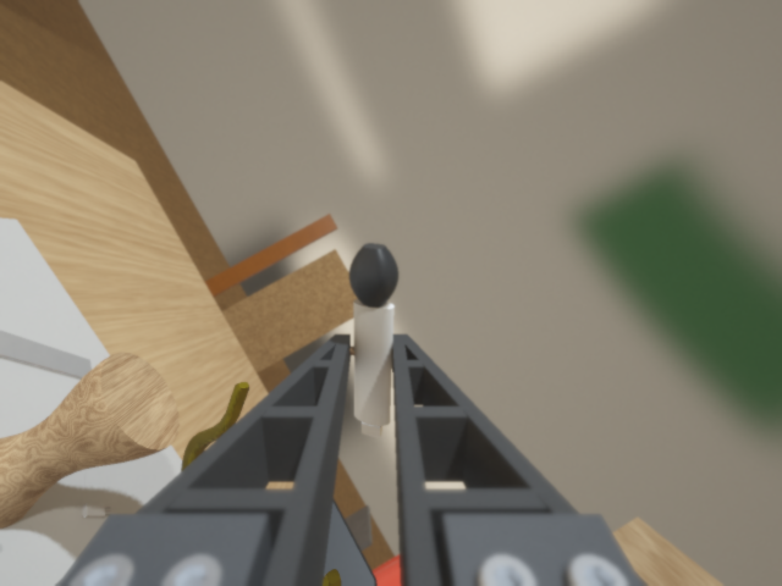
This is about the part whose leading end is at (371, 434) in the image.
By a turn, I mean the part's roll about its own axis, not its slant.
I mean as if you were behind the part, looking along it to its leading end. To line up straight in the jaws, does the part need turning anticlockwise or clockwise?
anticlockwise

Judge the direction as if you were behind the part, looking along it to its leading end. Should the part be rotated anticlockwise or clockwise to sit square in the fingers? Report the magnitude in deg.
19.7 deg anticlockwise

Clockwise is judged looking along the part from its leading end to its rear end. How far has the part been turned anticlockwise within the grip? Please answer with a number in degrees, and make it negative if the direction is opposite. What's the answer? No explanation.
19.7

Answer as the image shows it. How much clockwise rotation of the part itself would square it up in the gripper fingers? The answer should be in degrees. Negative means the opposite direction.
-19.7
